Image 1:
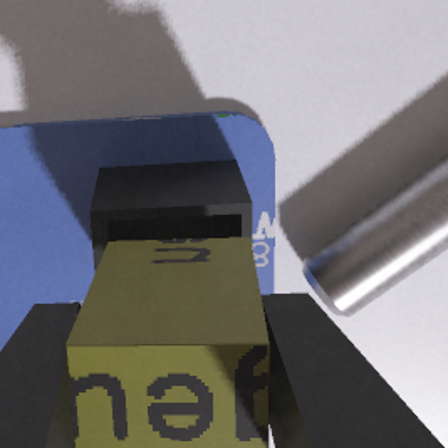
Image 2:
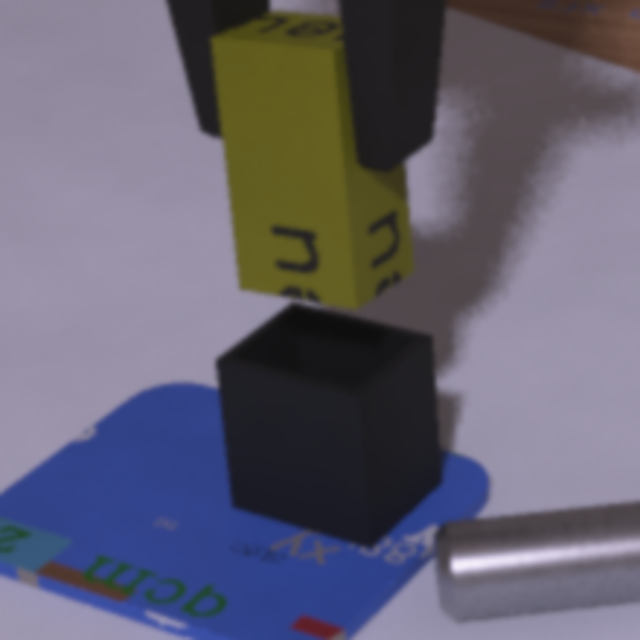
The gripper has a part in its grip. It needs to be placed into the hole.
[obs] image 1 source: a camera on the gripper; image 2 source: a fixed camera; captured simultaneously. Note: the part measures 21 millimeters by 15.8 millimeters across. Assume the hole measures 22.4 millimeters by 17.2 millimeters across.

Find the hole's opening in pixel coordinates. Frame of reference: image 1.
(172, 266)
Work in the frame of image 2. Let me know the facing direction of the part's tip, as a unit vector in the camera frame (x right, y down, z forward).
[0.07, 0.92, 0.37]
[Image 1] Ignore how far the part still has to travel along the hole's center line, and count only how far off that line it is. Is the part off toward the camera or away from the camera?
toward the camera
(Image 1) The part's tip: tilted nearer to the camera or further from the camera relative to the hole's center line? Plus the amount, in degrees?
Further, 4.3°
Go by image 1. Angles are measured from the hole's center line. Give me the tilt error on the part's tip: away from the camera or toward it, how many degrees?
Away from the camera, 4.3°
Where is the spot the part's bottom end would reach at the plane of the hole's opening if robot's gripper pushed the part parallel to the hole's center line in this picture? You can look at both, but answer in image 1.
(178, 261)
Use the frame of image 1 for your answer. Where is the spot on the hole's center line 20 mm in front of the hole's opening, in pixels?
(176, 320)
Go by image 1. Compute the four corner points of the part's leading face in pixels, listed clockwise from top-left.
(108, 241), (250, 236), (251, 336), (115, 337)
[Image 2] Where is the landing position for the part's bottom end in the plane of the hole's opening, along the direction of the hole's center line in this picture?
(332, 346)
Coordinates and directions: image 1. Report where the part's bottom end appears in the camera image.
(180, 289)
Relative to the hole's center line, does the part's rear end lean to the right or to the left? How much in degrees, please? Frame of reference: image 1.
Left, 3.5°
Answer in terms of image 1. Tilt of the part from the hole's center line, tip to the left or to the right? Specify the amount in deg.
Right, 3.5°
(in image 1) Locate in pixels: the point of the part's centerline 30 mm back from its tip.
(172, 376)
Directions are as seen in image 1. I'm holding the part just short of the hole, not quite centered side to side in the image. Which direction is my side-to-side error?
Rightward.
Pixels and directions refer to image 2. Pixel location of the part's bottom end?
(327, 281)
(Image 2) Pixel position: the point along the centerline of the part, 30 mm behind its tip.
(308, 88)
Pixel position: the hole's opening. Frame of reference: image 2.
(324, 347)
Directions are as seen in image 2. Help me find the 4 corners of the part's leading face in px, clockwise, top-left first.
(239, 290), (299, 254), (414, 272), (356, 310)
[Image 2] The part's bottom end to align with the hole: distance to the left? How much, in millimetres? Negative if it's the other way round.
1
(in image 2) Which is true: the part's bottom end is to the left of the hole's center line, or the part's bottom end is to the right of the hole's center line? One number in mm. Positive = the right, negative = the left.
1
